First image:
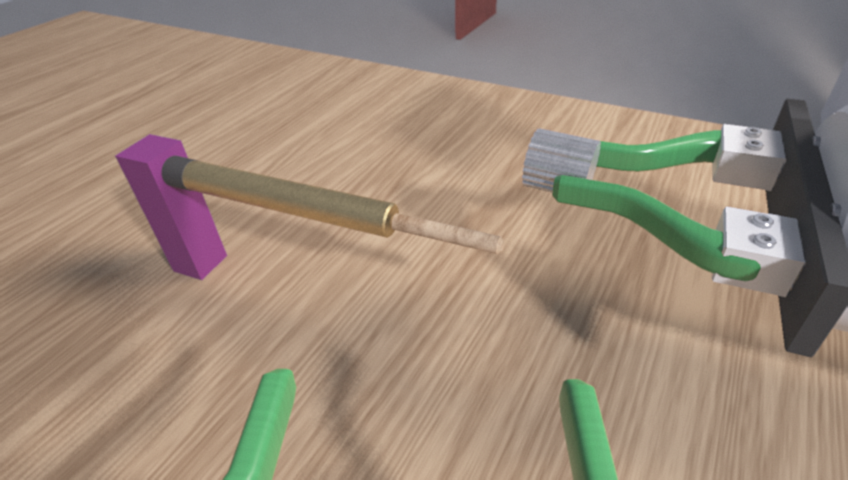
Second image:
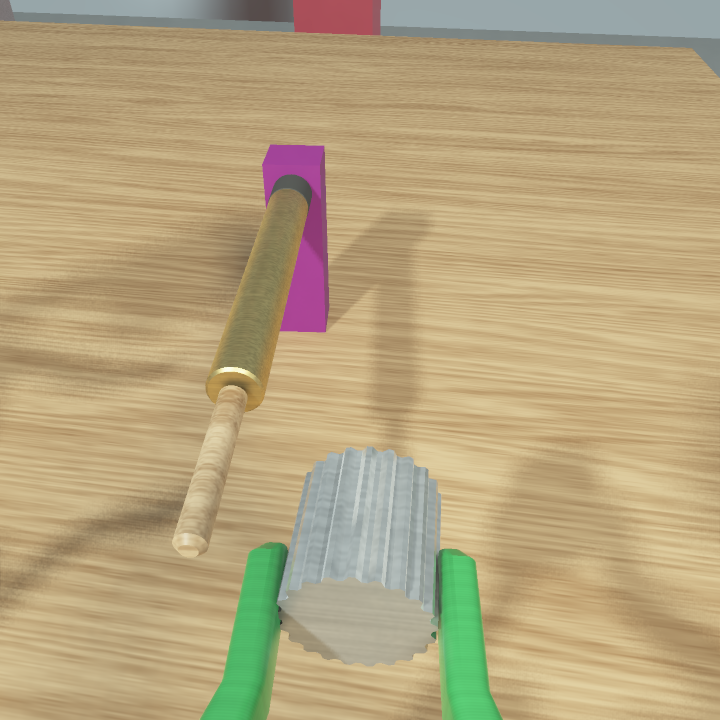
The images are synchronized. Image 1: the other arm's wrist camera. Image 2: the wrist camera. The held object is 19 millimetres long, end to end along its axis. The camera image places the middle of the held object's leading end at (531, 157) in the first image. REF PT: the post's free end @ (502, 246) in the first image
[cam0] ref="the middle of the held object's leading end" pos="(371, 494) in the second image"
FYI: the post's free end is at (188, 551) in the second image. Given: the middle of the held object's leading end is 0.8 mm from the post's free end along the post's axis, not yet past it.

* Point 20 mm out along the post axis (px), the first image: (568, 261)
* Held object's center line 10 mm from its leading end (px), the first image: (562, 164)
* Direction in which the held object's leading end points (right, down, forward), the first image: [-0.89, -0.27, 0.36]
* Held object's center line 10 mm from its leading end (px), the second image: (364, 556)
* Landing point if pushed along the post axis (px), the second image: (371, 490)
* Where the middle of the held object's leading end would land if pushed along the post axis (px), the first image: (529, 157)
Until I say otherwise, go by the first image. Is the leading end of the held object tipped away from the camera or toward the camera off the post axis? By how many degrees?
2 deg away
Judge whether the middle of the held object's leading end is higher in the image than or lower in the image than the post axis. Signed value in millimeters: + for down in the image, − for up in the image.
-29
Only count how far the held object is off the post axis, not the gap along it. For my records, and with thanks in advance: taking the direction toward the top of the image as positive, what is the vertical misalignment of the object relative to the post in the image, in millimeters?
+29 mm
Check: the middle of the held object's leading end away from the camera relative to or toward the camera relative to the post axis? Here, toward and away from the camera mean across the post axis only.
Away
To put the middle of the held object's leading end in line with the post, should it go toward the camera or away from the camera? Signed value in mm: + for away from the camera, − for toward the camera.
-13
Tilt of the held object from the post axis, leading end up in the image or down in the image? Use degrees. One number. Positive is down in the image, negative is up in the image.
-3
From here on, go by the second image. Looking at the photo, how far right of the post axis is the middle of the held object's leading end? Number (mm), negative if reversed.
25
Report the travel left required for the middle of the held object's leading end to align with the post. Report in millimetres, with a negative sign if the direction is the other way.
25
